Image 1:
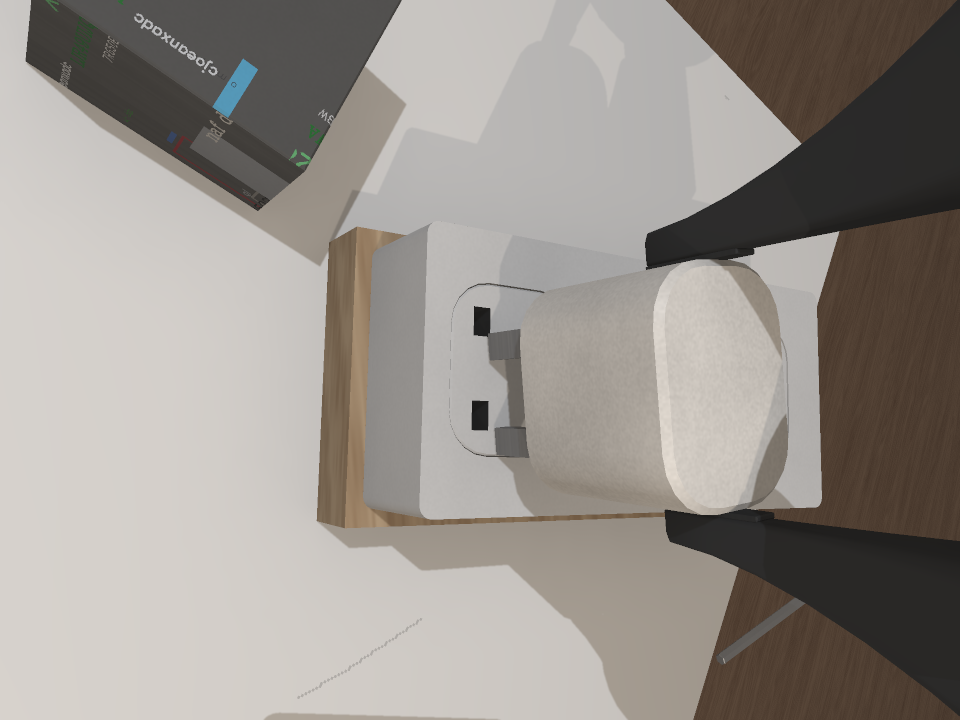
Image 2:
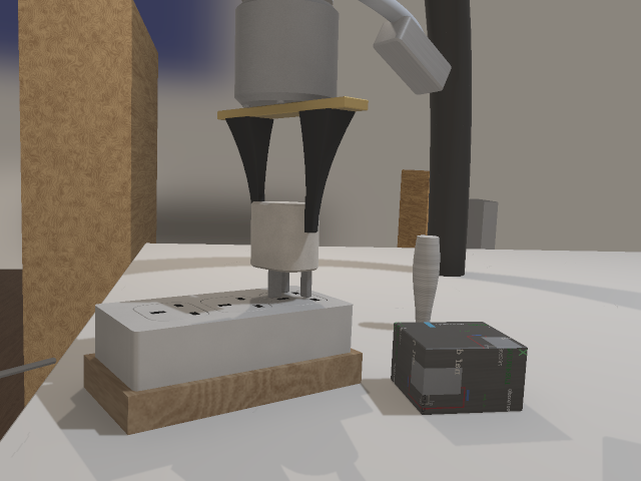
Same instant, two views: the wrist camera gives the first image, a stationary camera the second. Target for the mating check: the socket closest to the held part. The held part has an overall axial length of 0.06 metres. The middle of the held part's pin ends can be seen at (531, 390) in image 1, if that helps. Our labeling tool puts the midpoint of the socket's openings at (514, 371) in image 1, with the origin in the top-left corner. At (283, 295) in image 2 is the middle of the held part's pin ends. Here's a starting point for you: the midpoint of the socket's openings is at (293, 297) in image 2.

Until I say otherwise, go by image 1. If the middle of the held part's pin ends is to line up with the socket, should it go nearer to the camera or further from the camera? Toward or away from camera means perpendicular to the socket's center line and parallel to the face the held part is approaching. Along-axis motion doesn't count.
nearer
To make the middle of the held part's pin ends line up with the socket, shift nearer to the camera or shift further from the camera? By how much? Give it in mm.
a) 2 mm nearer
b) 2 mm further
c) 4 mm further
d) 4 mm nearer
d
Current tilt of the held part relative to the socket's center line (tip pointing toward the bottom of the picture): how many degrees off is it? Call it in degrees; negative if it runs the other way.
-2
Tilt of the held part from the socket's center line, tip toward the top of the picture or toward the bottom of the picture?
up
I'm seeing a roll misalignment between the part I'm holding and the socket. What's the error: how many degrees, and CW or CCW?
7° CCW
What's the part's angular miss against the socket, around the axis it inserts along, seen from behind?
7 degrees counterclockwise
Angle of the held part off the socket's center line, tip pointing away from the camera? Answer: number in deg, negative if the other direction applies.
0
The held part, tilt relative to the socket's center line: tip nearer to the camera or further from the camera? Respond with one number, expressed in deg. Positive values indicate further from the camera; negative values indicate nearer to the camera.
0
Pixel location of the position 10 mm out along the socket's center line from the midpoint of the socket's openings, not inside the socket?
(539, 368)
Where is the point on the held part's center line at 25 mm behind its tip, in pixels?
(598, 388)
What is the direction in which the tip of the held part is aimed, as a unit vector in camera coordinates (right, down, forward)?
[-0.52, 0.05, 0.85]
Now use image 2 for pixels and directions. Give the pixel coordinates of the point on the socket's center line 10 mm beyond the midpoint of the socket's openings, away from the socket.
(293, 282)
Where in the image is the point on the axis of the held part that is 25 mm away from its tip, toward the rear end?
(284, 257)
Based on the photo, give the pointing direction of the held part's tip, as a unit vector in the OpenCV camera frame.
[-0.02, 1.00, 0.09]
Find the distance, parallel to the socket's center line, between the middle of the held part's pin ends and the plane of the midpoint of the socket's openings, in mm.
1 mm
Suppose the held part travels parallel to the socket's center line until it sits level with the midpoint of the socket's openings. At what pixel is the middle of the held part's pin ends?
(283, 296)
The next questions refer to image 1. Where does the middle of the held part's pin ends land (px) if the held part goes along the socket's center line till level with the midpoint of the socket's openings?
(529, 390)
